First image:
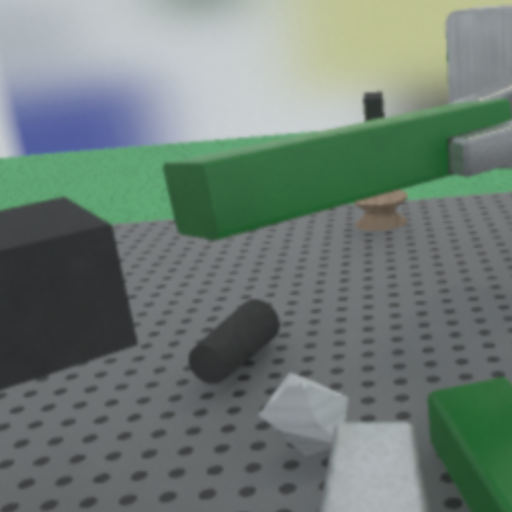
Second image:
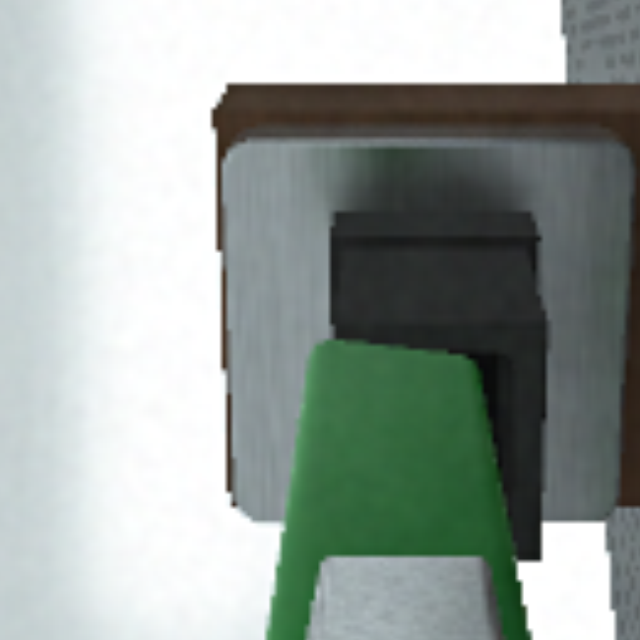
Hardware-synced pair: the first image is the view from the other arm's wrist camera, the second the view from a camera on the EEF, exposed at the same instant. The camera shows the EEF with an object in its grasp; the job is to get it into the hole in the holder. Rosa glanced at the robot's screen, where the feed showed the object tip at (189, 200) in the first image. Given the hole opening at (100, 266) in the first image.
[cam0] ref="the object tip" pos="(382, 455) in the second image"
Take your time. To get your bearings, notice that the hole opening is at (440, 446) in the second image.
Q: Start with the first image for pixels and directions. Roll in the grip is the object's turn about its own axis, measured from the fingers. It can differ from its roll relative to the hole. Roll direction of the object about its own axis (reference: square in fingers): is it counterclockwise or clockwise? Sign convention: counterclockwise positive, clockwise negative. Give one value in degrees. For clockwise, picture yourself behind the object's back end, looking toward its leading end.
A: -7

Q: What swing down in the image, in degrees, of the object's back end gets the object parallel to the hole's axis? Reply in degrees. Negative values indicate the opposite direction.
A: 0

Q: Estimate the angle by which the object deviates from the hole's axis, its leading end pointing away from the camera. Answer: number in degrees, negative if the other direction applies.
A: -2

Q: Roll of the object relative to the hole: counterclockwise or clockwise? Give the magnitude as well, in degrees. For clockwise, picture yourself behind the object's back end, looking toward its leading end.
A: Clockwise, 7 degrees

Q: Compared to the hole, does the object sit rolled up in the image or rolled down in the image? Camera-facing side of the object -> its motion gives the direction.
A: Up

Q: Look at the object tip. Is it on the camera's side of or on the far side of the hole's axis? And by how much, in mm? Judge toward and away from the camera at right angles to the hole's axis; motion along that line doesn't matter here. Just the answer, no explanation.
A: Far side, 7 mm

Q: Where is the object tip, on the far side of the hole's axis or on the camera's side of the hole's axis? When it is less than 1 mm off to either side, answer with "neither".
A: Far side

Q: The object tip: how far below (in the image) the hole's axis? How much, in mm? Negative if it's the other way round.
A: -10

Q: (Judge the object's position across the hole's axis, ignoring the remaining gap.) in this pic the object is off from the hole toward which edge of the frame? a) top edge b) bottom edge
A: a
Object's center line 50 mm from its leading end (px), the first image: (350, 162)
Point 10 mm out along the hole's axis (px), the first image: (144, 255)
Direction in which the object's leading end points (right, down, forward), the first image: [-0.79, 0.28, -0.55]
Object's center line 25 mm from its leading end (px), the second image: (382, 545)
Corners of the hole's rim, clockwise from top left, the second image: (366, 352), (517, 352), (511, 536), (367, 536)
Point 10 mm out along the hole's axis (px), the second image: (442, 477)
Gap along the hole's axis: 27 mm
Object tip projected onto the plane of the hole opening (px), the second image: (383, 375)
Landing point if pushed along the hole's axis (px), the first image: (80, 226)
